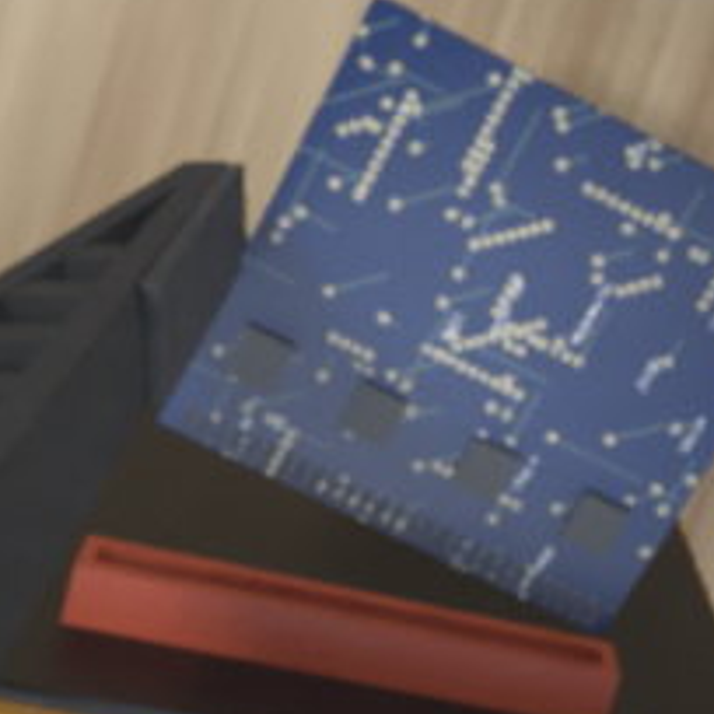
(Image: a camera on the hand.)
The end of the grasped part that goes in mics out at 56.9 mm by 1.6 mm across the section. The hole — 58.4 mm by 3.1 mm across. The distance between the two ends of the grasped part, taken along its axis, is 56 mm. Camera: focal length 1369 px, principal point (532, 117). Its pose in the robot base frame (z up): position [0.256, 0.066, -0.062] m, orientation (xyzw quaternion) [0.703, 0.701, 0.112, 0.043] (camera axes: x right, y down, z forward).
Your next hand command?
Tilt the grasped part's back end 12.0 degrees left and 5.1 degrees farther from the camera, pivoting on its leading end. Twist it 5.7 degrees counterclockwise, as seen from its back end. Move the grasped part 5 mm closer to the camera. Then slide it straight in.

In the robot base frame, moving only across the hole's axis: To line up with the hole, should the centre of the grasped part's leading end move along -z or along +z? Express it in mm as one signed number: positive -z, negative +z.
-5

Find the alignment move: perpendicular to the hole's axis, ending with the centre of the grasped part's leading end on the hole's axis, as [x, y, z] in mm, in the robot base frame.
[-0.3, -0.9, 4.8]

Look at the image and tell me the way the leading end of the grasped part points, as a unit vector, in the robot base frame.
[0.88, -0.46, -0.11]

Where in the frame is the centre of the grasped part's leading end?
(383, 527)

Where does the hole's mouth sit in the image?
(356, 606)

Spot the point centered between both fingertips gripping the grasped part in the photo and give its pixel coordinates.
(540, 216)

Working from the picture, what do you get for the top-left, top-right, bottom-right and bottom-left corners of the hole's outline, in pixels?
(99, 545), (600, 649), (604, 665), (93, 560)

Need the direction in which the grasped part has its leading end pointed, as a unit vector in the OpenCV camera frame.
[-0.47, 0.84, 0.26]

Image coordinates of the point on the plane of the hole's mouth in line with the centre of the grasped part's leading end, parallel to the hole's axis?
(366, 584)

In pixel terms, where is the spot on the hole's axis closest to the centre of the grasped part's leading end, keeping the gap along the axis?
(374, 547)
